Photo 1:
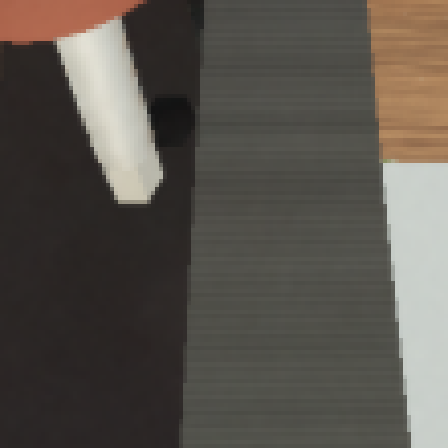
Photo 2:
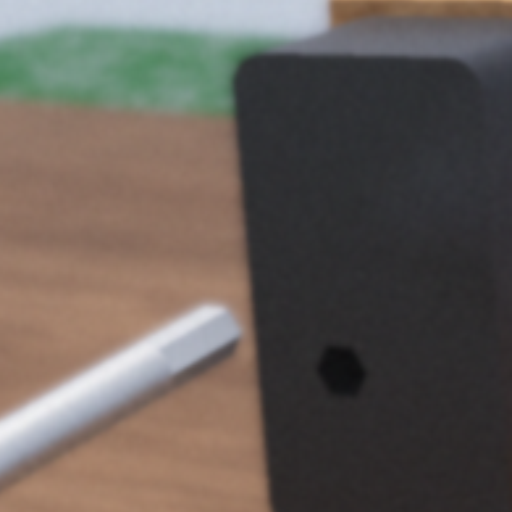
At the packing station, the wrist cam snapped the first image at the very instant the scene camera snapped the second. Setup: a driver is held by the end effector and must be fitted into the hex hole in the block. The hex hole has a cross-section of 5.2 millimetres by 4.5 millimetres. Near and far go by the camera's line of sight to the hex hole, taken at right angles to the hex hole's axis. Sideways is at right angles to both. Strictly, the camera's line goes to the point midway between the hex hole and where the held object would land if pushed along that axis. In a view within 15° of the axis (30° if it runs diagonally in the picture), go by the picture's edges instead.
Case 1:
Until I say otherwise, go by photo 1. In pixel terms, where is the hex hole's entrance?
[170, 120]
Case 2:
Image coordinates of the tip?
[134, 177]
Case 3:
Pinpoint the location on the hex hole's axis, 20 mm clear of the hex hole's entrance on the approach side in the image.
[136, 69]
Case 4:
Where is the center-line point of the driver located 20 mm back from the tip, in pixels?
[110, 101]
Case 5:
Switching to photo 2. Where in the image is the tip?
[221, 329]
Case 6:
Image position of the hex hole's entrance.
[341, 371]
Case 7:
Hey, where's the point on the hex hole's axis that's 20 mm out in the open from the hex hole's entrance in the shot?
[217, 435]
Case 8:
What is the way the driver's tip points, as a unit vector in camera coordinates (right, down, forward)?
[0.49, -0.36, 0.79]
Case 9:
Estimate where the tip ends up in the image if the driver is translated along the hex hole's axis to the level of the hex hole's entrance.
[334, 277]
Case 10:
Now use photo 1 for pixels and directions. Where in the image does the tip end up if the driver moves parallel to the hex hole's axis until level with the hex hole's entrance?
[165, 216]
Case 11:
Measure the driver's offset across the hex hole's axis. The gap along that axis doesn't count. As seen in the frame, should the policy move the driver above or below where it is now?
Above
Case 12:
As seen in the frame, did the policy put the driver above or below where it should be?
Below
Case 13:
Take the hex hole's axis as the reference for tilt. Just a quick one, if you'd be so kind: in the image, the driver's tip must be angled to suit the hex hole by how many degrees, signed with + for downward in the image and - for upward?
-5.4°
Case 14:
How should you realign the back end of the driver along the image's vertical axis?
Tilt it down
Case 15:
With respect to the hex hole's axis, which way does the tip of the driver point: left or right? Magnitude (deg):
3.1° left
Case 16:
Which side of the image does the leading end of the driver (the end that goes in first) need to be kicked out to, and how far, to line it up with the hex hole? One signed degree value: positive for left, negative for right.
-3.1°
